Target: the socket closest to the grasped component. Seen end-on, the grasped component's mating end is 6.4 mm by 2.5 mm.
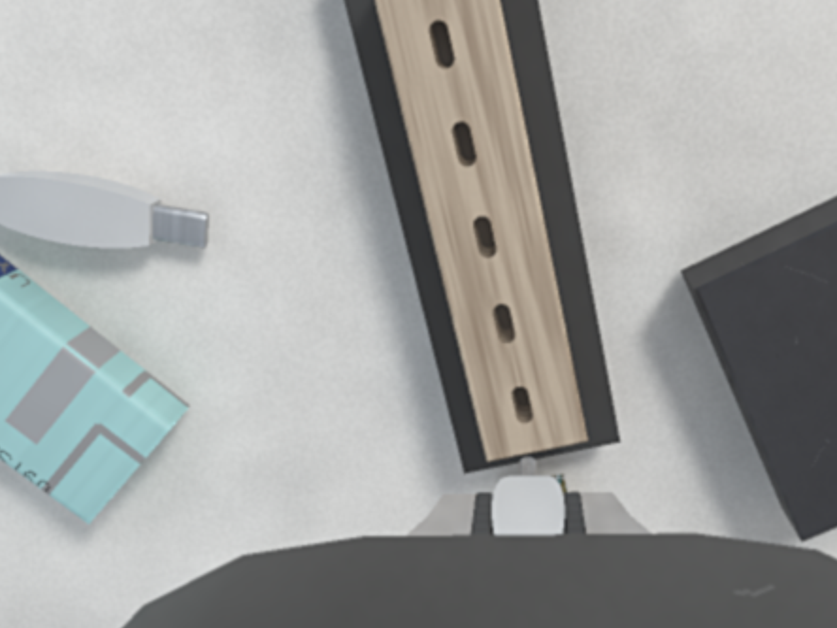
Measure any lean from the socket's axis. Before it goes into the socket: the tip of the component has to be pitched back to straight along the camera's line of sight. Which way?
Toward the lens

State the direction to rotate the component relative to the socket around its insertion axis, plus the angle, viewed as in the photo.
counterclockwise, 11.3°

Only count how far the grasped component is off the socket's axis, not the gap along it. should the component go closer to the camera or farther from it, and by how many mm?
closer to the camera, 2 mm

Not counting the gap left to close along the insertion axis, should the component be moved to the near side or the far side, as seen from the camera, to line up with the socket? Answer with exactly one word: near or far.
near
